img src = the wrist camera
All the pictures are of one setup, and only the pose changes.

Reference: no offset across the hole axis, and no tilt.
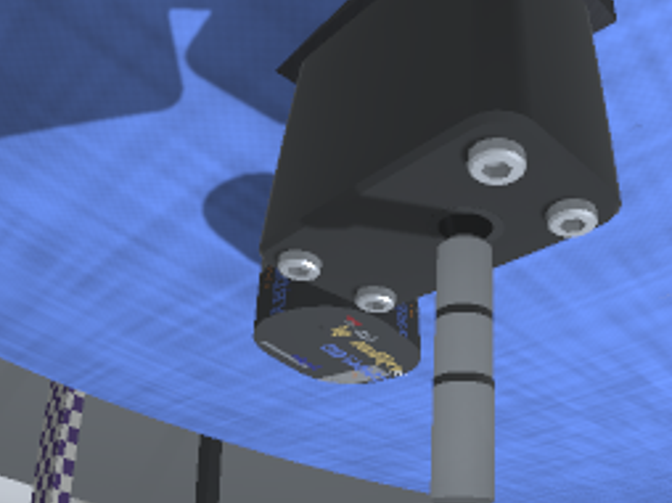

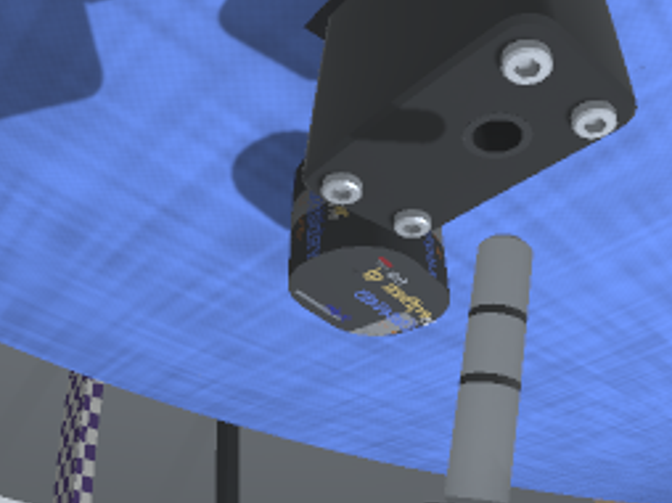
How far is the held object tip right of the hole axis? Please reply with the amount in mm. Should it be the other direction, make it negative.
0.0

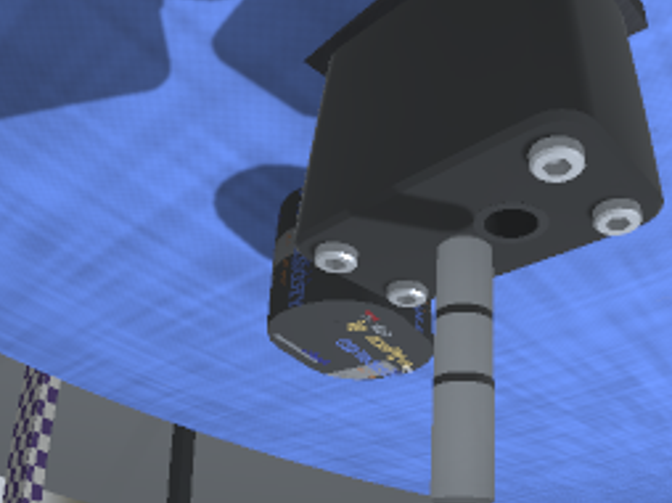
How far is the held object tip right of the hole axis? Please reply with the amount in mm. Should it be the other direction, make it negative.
-5.4

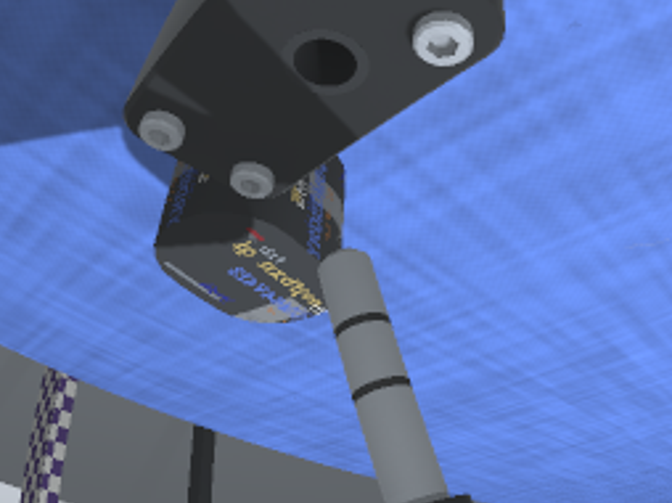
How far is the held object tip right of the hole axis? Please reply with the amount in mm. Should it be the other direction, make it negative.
+5.6

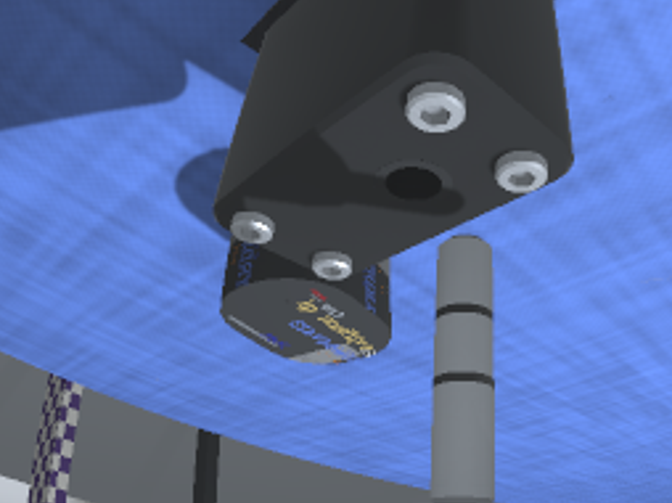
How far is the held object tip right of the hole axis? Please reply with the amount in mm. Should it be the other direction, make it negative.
+6.2
